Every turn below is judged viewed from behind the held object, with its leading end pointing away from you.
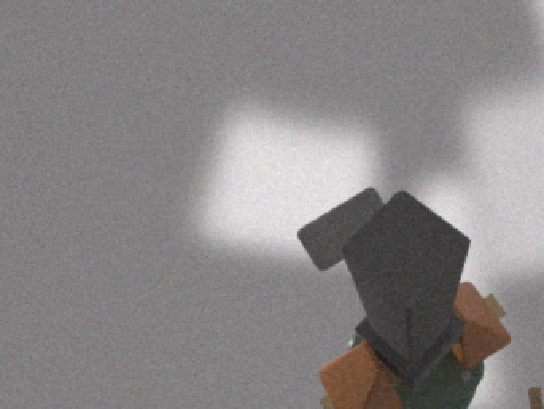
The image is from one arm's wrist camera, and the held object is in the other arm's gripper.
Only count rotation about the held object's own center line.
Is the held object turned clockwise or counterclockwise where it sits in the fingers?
Clockwise
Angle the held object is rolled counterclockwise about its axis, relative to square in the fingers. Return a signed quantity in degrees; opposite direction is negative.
-17
